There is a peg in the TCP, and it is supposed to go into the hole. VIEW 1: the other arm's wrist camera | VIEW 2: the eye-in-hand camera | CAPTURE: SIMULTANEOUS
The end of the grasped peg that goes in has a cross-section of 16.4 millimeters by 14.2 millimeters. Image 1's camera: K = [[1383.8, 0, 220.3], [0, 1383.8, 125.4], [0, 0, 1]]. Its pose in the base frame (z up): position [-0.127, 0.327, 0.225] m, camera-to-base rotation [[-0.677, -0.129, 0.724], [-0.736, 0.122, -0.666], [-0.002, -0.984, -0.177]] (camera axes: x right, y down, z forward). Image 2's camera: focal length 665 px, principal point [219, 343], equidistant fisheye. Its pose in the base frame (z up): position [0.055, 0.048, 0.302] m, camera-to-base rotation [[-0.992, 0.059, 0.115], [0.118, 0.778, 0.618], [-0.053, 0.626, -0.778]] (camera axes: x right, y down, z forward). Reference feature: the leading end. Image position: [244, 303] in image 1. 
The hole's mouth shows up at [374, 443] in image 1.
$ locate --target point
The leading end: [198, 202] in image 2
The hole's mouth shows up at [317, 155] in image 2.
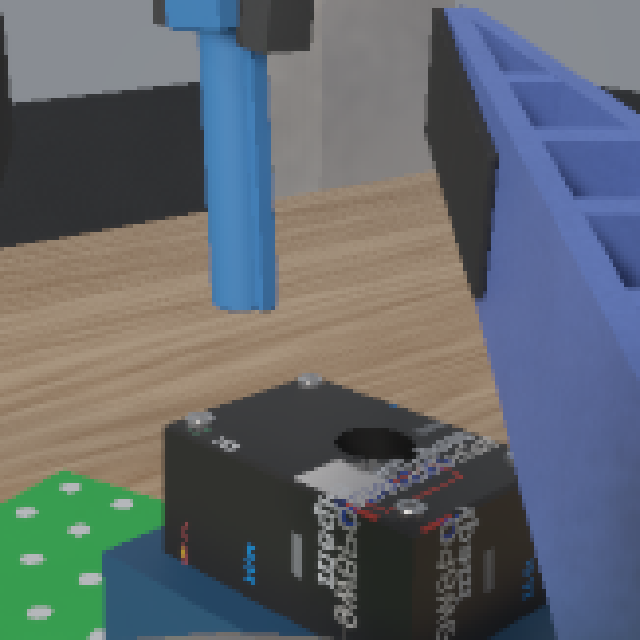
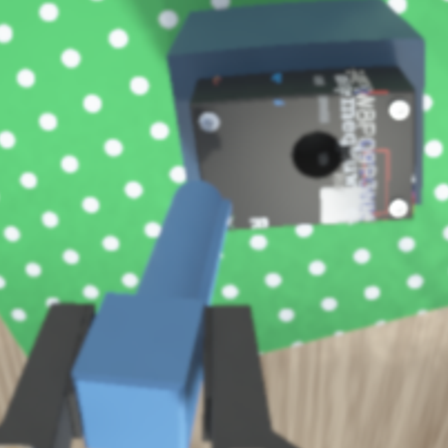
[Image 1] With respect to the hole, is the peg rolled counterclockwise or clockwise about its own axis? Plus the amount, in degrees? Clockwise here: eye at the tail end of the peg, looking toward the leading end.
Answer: 8° clockwise

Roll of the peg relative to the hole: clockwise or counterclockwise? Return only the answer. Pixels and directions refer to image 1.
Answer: clockwise

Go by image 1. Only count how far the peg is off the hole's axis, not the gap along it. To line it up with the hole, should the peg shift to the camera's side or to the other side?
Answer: the camera's side

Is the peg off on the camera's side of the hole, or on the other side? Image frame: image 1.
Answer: the other side

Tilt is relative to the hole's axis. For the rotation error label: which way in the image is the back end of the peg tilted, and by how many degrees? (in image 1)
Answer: Left, 3°

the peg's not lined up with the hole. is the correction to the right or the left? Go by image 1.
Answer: to the right

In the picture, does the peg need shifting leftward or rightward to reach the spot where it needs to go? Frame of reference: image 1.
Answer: It needs shifting rightward.

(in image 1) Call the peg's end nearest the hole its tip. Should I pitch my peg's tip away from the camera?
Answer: Yes.

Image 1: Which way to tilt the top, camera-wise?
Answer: Toward the camera.
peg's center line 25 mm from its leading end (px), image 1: [239, 189]
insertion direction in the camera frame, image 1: [0.00, 0.98, 0.18]
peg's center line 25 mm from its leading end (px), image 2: [183, 247]
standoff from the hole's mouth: 21.4 mm
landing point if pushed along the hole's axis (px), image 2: [203, 171]
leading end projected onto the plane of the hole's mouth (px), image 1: [244, 398]
